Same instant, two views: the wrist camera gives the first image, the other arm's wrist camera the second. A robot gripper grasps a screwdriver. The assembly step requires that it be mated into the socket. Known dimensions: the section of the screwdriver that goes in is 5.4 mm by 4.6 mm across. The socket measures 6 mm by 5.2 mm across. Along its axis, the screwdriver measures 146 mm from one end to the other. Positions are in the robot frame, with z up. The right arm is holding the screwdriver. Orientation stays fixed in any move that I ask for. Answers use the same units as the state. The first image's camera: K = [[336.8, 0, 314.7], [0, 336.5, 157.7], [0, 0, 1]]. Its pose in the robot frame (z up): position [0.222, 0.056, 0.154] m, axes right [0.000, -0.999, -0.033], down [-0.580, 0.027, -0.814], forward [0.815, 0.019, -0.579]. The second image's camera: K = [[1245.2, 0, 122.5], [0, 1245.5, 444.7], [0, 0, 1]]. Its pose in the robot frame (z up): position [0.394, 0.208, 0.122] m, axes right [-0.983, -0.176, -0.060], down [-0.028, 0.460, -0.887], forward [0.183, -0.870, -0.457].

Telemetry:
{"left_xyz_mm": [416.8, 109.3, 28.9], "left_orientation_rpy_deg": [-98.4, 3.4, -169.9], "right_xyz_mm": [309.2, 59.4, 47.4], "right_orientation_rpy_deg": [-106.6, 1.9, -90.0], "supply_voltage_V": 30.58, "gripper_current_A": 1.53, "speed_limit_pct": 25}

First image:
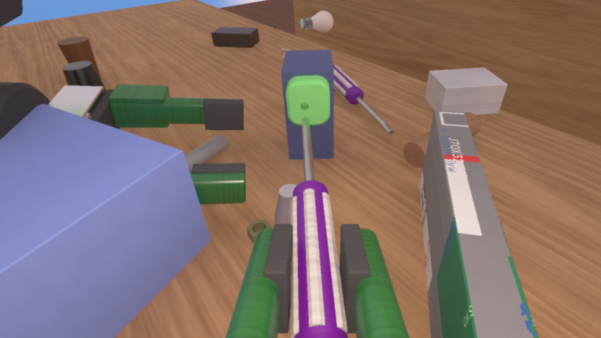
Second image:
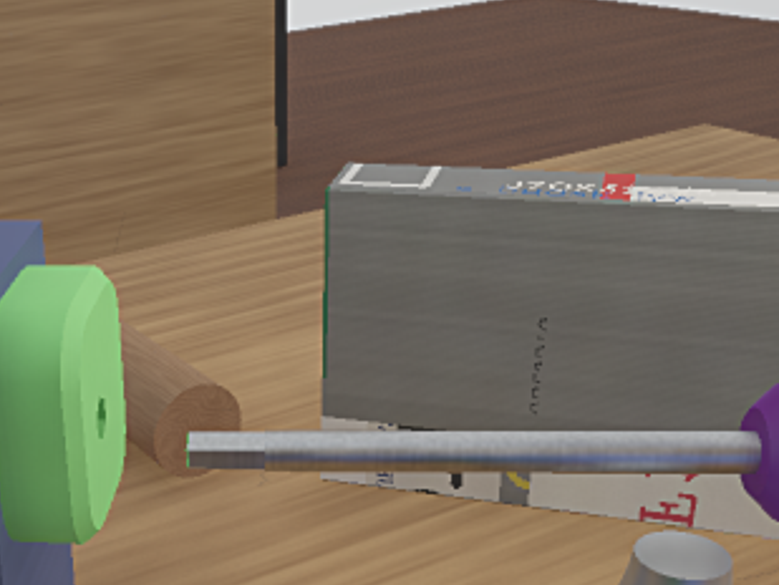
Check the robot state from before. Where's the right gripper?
[309.2, 59.4, 47.4]
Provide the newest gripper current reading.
1.53 A
